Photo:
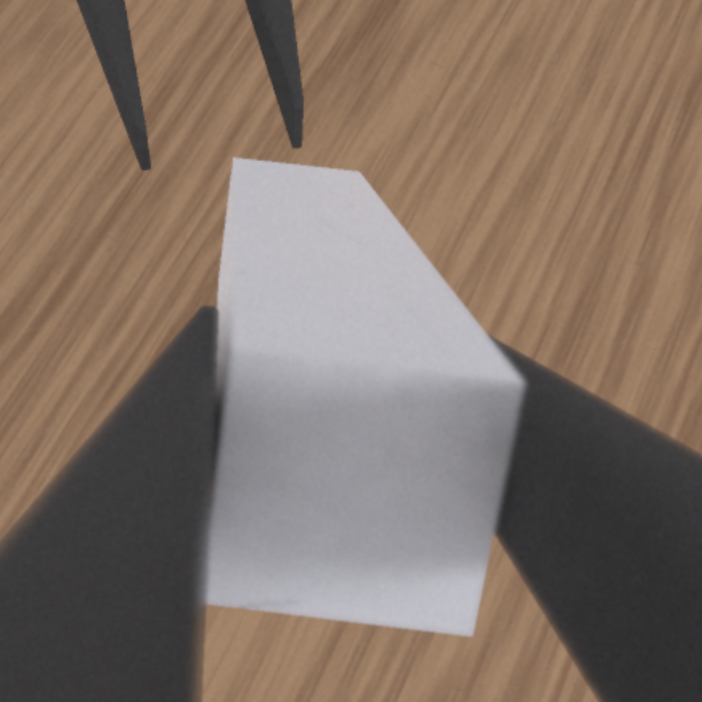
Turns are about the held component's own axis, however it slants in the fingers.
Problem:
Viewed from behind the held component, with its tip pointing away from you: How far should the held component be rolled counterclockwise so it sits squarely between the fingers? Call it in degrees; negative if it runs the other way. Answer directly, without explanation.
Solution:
4
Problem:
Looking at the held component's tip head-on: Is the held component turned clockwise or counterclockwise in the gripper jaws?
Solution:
counterclockwise
